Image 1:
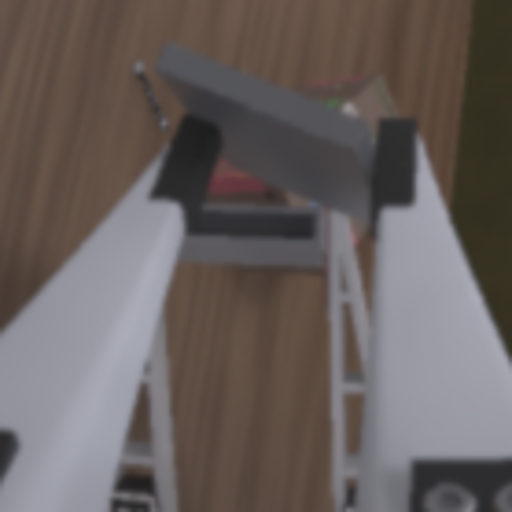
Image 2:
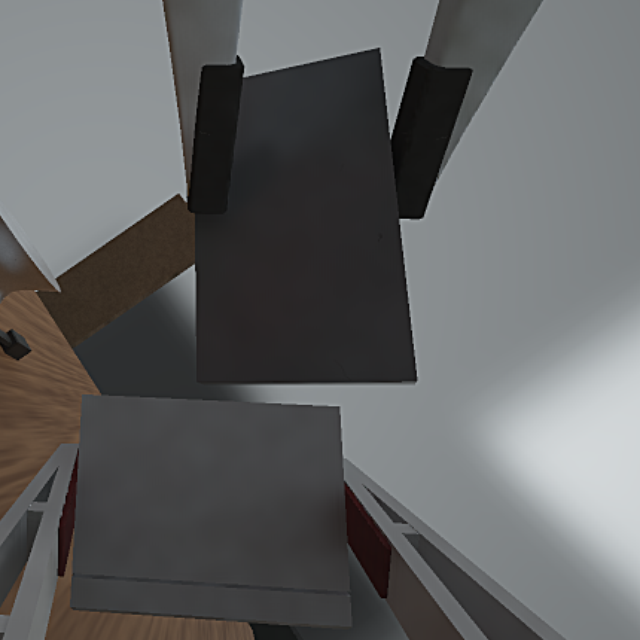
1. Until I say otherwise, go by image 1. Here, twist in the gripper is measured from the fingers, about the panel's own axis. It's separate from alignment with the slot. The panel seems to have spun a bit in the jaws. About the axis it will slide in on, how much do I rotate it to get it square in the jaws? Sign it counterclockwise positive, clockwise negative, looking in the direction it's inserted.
22°
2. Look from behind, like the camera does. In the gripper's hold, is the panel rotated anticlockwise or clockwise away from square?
It's rotated clockwise by 22 degrees.
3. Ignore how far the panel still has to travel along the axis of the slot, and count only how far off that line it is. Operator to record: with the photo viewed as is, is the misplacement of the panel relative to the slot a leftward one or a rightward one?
Rightward
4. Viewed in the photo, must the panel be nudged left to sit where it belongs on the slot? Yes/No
Yes
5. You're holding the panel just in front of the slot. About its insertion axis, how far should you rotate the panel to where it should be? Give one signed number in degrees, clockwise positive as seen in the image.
-22°
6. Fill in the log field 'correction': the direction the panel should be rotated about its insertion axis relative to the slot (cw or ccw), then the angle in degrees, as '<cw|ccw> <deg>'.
ccw 22
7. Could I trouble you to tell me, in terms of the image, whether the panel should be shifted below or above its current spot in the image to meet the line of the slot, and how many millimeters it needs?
Below, 9 mm
